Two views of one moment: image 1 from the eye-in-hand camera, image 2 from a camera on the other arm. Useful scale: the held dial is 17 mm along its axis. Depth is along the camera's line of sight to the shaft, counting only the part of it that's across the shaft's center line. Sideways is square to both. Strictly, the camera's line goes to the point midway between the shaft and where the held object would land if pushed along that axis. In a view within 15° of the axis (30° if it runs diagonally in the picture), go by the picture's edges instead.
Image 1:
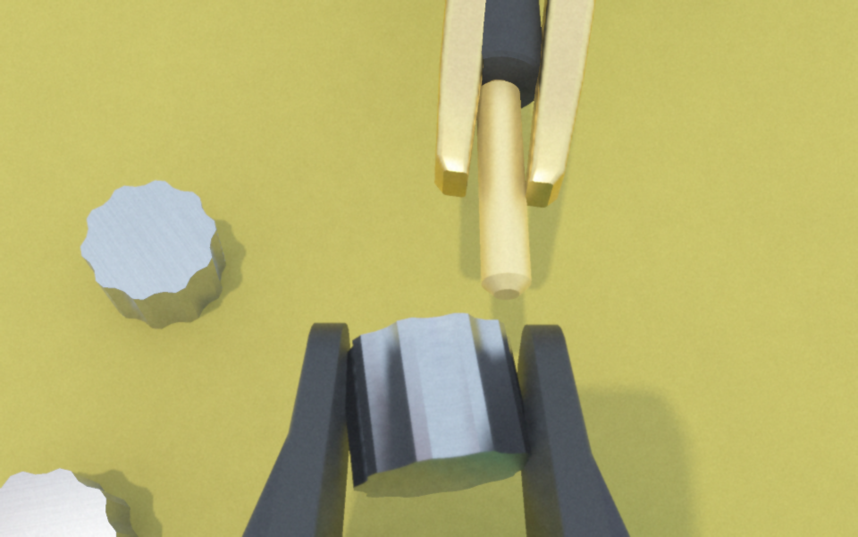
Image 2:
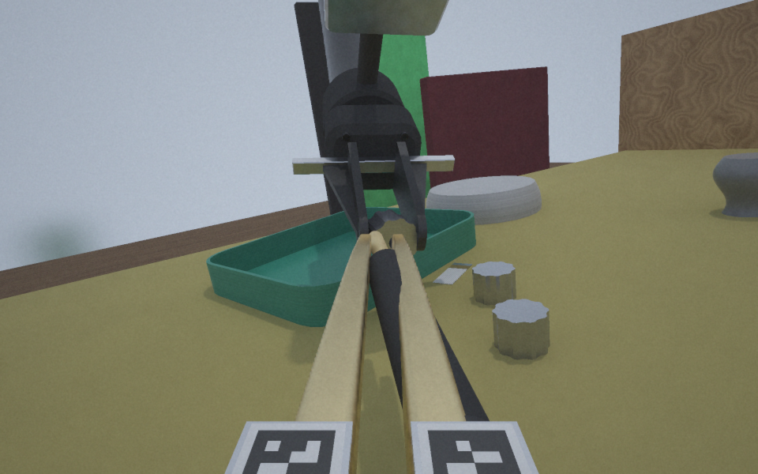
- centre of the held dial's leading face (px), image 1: (425, 348)
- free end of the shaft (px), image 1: (506, 294)
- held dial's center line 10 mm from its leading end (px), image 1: (436, 420)
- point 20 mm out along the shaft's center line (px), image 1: (513, 444)
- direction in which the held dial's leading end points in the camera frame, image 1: [-0.15, -0.89, 0.44]
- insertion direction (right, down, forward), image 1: [0.00, -0.90, 0.44]
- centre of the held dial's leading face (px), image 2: (396, 242)
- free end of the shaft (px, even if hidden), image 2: (374, 237)
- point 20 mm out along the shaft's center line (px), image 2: (369, 224)
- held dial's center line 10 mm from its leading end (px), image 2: (389, 236)
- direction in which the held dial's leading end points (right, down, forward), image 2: [0.29, 0.32, -0.90]
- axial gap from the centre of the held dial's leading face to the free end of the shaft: 5.9 mm
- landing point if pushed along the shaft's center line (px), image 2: (398, 246)
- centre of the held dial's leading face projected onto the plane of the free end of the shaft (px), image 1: (425, 309)
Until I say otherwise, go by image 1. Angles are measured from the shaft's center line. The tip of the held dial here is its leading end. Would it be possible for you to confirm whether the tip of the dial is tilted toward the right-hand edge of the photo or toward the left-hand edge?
It is tilted toward the left-hand edge.
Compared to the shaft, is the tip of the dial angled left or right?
Left.
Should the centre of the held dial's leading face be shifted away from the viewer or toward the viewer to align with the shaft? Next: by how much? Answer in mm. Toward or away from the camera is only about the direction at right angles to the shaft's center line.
4.5 mm toward
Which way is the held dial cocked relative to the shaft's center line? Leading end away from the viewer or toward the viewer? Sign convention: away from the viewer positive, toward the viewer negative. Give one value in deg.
0
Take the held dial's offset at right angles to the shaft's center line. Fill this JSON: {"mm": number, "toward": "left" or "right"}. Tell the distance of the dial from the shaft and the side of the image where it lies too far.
{"mm": 11.1, "toward": "left"}
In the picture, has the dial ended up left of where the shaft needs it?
Yes
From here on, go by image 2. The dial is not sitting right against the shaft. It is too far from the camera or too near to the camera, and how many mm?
Too far from the camera, by 9.0 mm.
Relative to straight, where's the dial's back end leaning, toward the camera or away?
It's leaning toward the camera.
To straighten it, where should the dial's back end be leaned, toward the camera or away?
It should be leaned away from the camera.
